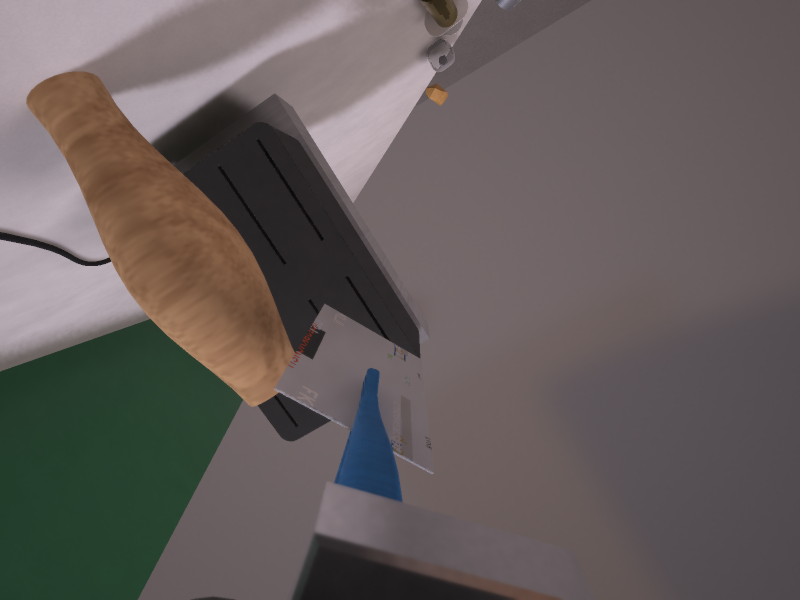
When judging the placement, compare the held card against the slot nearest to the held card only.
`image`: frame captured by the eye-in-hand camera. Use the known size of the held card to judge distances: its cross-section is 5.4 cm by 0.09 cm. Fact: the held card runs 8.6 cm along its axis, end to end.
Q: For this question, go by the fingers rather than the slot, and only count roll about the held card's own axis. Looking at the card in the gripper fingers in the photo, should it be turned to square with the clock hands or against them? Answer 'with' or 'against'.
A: against
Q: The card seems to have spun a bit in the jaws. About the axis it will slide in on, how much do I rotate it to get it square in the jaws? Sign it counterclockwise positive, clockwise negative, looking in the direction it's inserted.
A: 13°
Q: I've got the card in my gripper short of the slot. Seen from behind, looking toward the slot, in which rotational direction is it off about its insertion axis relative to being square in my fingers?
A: Clockwise
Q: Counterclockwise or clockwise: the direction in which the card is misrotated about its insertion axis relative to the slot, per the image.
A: counterclockwise
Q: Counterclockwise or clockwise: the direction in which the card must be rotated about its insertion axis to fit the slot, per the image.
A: clockwise
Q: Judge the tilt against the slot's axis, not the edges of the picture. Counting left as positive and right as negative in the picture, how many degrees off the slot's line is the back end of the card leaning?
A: -2°
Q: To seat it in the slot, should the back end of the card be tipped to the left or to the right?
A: left
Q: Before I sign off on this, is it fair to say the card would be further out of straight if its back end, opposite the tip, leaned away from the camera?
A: Yes
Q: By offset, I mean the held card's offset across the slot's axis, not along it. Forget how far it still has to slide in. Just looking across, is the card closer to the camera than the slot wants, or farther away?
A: farther away
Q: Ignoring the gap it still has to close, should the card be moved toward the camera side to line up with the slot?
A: Yes
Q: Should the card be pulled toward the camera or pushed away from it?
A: pulled
